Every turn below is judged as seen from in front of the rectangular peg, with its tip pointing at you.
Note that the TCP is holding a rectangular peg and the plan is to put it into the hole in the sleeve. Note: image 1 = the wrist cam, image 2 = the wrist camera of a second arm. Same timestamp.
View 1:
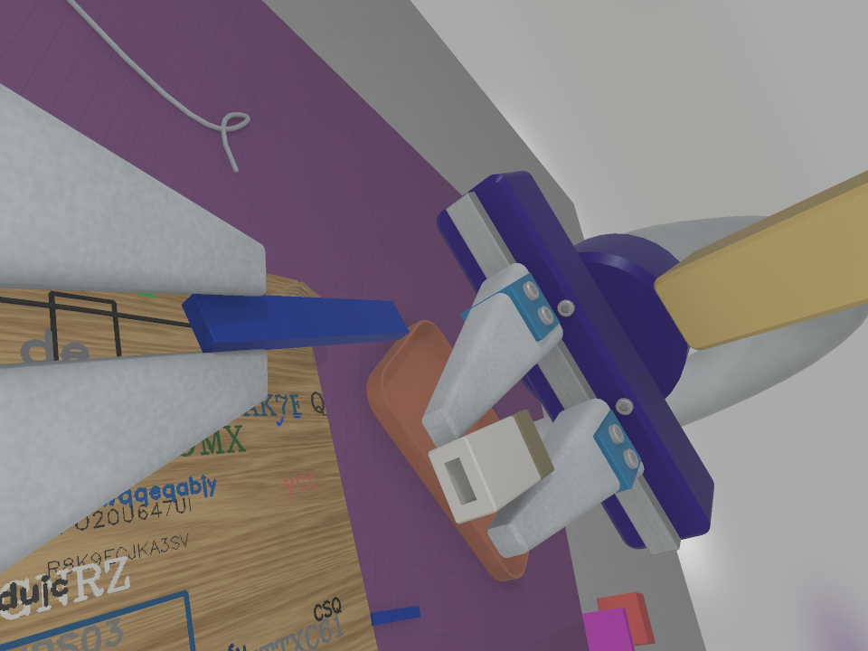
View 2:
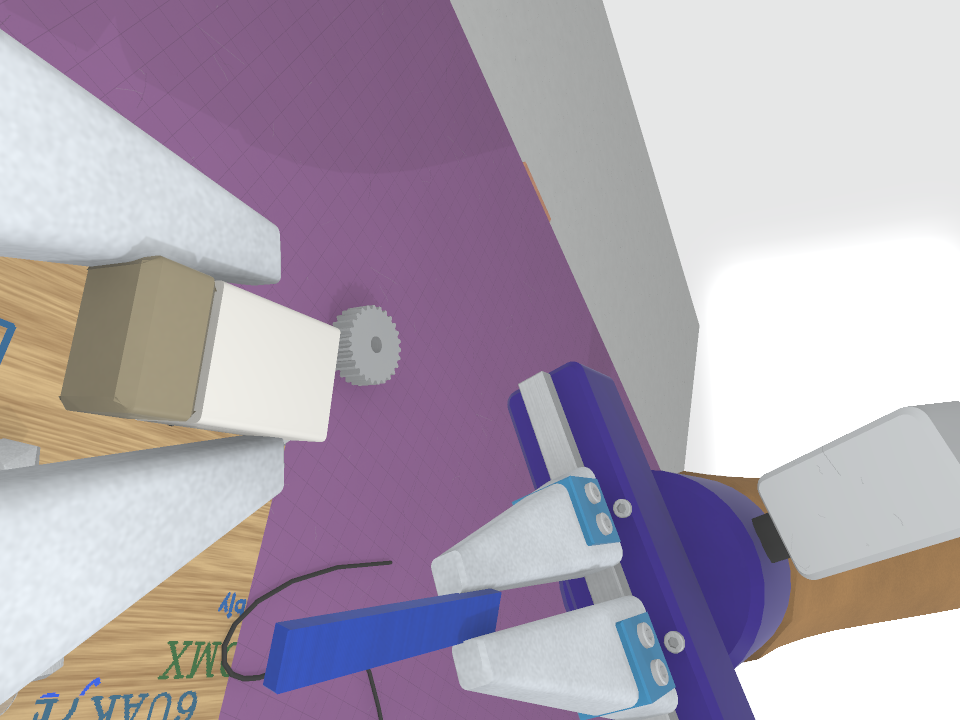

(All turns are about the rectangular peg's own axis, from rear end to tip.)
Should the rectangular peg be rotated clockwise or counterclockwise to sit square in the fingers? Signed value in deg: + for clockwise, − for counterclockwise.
-32

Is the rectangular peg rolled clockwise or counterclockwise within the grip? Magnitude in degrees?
Clockwise, 32 degrees
